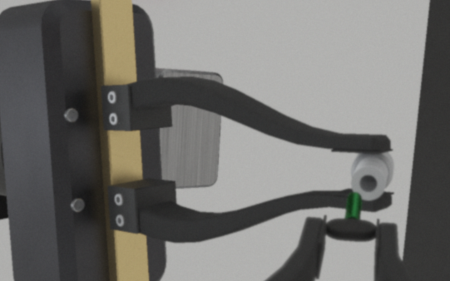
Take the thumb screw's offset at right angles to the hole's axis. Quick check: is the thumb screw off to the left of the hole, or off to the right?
It's off to the left.

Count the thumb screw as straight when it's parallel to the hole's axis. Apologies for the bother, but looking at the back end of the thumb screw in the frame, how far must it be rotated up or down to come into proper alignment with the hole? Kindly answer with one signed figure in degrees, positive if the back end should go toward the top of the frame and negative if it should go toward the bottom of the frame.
+5°

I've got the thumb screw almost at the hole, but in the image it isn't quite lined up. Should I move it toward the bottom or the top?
top

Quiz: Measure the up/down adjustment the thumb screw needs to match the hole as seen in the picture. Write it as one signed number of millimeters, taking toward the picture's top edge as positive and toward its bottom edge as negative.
+3.1 mm

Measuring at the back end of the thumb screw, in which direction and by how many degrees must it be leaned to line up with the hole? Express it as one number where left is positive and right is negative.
+3°

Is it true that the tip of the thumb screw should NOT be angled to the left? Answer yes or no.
yes
